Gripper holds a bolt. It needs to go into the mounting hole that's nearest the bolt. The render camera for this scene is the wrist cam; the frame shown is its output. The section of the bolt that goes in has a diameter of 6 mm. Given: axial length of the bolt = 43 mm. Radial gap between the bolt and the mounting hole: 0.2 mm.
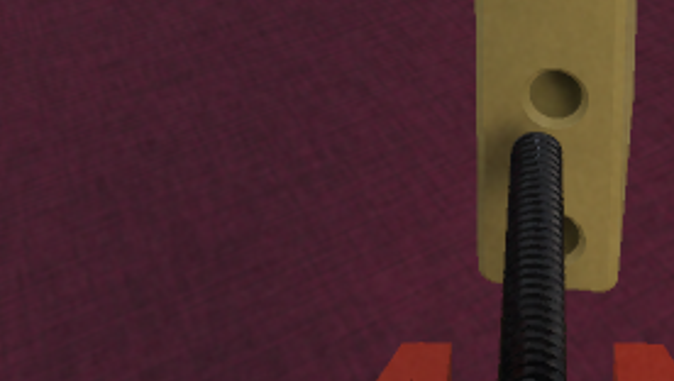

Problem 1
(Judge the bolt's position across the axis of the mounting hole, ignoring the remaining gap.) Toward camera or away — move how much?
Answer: 3 mm toward the camera.

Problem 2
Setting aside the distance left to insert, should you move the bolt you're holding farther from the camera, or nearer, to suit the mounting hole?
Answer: Nearer

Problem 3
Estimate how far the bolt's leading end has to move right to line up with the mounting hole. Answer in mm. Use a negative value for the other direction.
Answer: 1

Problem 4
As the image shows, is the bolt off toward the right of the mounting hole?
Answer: No

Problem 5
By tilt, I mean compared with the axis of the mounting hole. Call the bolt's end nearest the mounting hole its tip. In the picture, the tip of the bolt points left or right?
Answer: left

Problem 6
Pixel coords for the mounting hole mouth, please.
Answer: (554, 98)

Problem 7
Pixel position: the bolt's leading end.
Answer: (536, 152)

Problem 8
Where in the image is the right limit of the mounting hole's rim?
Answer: (580, 105)

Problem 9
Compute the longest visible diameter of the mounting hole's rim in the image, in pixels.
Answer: 54 px

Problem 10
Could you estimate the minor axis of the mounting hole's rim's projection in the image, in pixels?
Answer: 47 px

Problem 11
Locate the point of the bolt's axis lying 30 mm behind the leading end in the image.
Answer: (532, 374)

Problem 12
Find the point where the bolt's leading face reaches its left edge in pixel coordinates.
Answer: (511, 148)

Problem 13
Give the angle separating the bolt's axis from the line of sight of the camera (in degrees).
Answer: 37 deg

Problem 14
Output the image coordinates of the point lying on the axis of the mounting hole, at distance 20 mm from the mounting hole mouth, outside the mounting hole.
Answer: (530, 206)

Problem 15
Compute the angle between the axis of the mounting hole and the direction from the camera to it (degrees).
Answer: 32 deg

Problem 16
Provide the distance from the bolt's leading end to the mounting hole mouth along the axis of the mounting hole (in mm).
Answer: 7 mm

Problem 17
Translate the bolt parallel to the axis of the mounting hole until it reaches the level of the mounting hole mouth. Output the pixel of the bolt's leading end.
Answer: (544, 119)
